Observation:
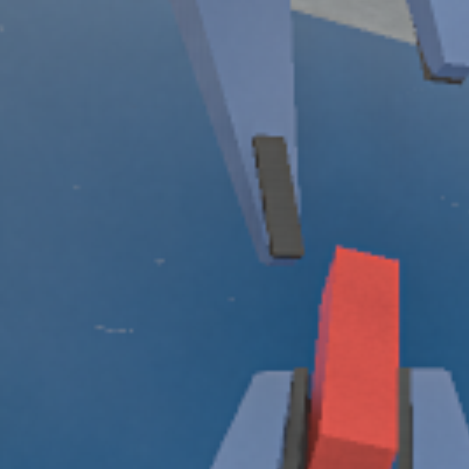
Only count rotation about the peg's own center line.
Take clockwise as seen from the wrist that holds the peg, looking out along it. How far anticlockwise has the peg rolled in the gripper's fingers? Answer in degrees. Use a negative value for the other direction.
-16
